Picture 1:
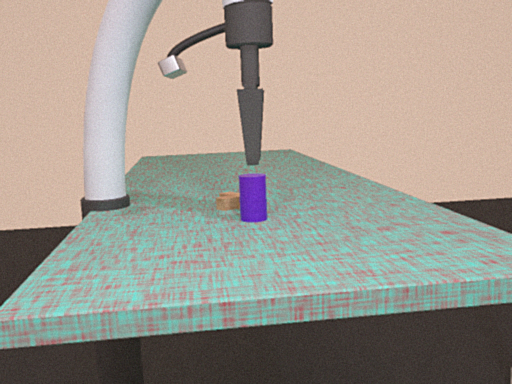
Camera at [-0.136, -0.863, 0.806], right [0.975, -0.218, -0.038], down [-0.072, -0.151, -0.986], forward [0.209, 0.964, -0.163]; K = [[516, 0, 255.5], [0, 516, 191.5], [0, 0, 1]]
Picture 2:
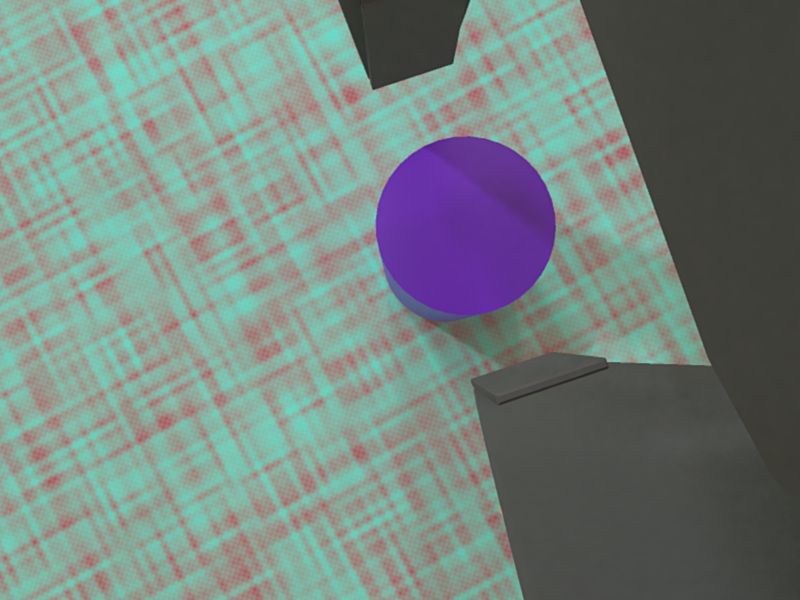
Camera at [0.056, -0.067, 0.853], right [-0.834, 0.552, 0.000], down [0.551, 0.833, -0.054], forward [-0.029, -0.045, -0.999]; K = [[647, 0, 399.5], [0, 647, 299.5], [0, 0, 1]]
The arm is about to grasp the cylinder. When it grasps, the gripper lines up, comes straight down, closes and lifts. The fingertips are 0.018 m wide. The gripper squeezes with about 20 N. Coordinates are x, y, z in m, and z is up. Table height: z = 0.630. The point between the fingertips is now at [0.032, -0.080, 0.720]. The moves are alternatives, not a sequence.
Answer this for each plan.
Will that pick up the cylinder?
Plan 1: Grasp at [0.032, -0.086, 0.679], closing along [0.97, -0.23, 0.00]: Yes.
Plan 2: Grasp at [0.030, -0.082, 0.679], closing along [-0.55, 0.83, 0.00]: Yes.
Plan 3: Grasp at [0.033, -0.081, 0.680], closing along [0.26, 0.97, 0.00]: Yes.
